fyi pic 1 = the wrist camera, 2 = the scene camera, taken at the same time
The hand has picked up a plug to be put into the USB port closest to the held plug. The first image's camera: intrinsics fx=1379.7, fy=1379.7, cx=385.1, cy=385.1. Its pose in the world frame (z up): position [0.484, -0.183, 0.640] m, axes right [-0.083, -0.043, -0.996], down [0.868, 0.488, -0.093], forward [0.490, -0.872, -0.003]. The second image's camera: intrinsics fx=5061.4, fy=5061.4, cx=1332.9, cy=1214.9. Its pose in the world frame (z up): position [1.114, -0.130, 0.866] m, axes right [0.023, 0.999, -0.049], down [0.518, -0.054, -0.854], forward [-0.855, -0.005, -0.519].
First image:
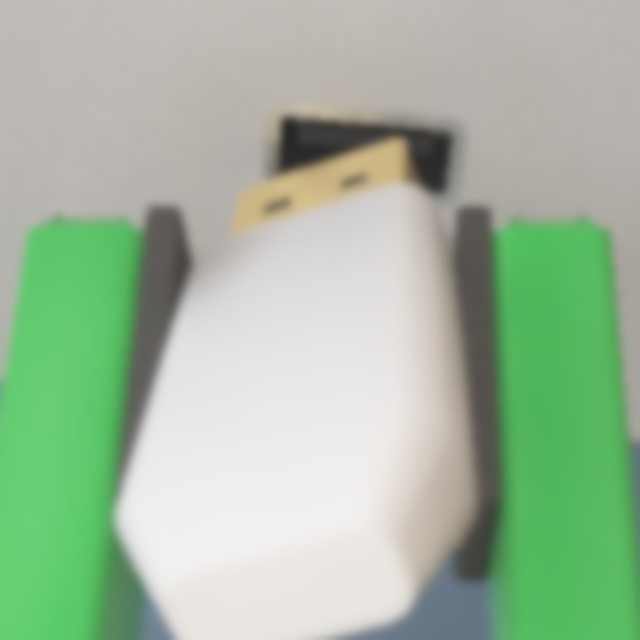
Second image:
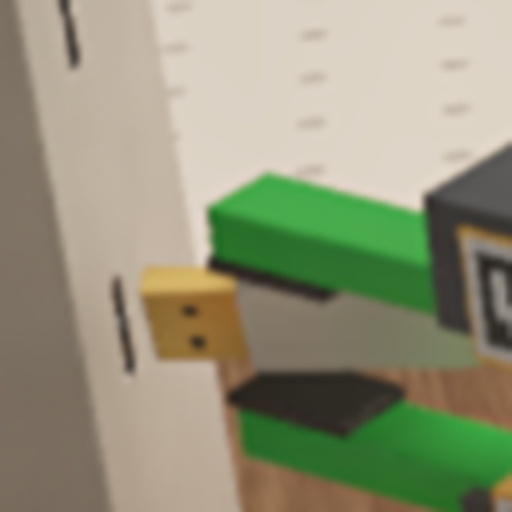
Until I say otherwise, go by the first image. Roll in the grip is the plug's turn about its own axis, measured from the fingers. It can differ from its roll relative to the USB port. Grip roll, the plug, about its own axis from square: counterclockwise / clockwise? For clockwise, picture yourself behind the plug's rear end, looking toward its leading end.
Counterclockwise
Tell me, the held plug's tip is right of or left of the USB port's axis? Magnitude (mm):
Left, 1.8 mm
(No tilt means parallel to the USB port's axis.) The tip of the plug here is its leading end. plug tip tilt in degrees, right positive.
-2
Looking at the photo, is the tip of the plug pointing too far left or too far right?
It's pointing too far left.
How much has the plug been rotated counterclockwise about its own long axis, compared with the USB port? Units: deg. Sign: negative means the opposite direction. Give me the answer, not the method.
+24
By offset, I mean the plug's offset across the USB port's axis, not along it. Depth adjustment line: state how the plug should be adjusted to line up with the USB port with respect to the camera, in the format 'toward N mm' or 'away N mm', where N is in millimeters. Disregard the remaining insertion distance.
toward 1.7 mm
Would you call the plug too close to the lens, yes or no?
No
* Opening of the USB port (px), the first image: (364, 155)
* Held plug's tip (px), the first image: (330, 192)
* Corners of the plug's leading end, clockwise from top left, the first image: (238, 189), (402, 136), (422, 194), (262, 245)
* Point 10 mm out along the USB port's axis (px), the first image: (355, 207)
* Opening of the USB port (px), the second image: (123, 327)
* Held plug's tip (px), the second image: (149, 314)
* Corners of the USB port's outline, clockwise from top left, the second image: (118, 272), (135, 366), (128, 381), (110, 286)
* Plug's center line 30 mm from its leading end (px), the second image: (393, 309)
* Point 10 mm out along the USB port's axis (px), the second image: (203, 322)
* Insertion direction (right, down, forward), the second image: [-1.00, 0.05, 0.01]
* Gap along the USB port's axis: 3.9 mm
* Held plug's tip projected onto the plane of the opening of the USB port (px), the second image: (118, 316)
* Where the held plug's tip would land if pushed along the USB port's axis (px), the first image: (335, 172)
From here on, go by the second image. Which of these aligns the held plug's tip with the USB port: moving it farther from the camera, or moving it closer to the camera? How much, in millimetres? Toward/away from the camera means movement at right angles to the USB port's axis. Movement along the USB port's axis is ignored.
Farther, 2.1 mm
